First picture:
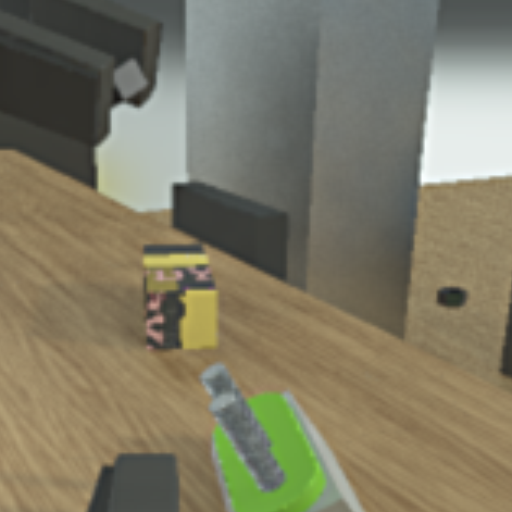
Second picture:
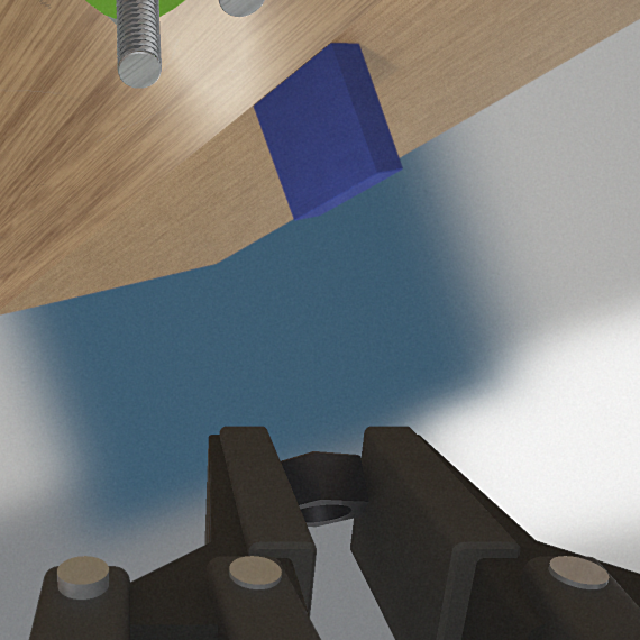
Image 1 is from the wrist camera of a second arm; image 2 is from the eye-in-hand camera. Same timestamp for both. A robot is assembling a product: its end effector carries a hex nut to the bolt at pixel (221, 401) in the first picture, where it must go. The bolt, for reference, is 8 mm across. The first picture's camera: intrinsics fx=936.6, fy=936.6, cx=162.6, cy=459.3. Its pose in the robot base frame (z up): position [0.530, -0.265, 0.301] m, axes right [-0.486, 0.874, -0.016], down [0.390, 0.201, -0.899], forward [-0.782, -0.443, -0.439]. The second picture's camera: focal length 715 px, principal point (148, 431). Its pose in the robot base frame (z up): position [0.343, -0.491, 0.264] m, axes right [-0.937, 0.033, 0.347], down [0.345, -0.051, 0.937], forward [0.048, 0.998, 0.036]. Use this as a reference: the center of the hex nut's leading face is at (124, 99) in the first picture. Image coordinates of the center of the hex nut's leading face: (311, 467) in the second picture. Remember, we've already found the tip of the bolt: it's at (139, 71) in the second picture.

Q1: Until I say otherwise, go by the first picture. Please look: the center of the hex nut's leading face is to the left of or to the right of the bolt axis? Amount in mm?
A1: right, 18 mm
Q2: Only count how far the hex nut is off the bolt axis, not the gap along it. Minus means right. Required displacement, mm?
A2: 18 mm
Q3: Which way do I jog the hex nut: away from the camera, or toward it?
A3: toward
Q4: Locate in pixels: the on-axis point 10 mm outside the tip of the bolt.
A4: (201, 370)
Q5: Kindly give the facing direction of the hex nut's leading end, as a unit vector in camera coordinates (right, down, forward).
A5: [0.50, 0.78, 0.39]
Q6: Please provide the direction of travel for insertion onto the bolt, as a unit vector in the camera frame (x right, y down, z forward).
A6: [0.52, 0.75, 0.41]
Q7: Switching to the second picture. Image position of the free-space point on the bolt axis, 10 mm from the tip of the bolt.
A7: (140, 114)
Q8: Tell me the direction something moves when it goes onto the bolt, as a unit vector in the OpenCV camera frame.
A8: [-0.03, -0.93, 0.38]
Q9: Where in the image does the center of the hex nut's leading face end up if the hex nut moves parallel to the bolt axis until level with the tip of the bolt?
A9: (265, 86)
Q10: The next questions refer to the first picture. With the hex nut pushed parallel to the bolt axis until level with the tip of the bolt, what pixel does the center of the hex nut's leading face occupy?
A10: (270, 346)
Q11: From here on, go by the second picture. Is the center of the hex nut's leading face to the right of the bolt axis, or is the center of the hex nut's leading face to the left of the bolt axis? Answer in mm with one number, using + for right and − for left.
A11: 22
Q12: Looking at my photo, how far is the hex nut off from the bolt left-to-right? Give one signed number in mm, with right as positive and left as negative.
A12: +22 mm
